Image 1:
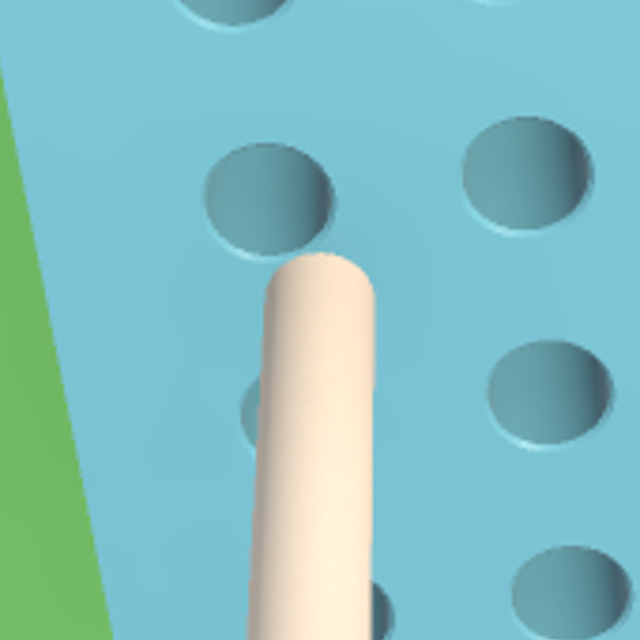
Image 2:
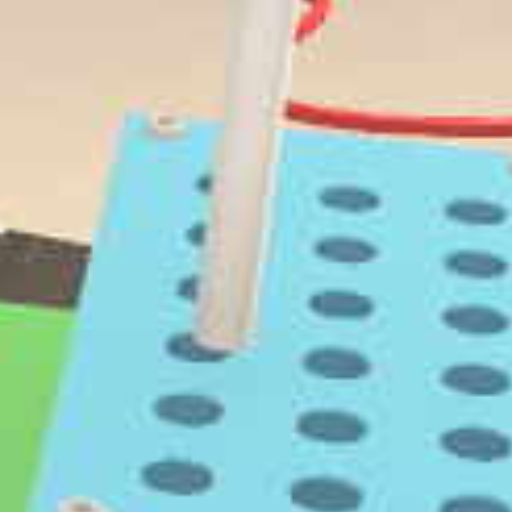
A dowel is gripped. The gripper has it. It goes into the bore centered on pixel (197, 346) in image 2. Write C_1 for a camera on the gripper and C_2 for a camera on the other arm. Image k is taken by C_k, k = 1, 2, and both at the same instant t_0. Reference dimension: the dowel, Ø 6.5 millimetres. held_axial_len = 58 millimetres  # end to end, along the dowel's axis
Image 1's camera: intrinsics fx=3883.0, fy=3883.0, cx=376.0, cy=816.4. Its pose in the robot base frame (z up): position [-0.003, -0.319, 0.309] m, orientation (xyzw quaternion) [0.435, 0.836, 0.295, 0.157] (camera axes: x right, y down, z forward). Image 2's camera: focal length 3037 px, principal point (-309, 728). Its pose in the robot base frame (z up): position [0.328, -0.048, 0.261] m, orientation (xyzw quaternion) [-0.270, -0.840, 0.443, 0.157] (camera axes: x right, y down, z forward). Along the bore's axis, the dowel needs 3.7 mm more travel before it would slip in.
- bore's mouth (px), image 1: (268, 203)
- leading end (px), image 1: (319, 300)
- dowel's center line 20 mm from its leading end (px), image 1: (313, 491)
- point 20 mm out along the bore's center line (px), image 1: (257, 387)
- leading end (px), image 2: (221, 337)
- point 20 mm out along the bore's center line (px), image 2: (219, 180)
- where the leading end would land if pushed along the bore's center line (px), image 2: (217, 367)
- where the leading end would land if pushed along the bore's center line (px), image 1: (320, 268)
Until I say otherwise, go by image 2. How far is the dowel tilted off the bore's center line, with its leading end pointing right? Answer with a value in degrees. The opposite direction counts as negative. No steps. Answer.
0
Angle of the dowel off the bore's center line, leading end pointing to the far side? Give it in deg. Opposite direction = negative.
0
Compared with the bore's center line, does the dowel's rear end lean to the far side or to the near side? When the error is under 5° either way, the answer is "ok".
ok
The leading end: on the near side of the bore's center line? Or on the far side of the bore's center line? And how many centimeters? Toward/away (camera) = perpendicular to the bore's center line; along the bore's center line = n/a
0.48 cm to the near side
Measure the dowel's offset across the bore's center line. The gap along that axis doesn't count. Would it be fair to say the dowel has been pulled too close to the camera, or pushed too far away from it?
pulled
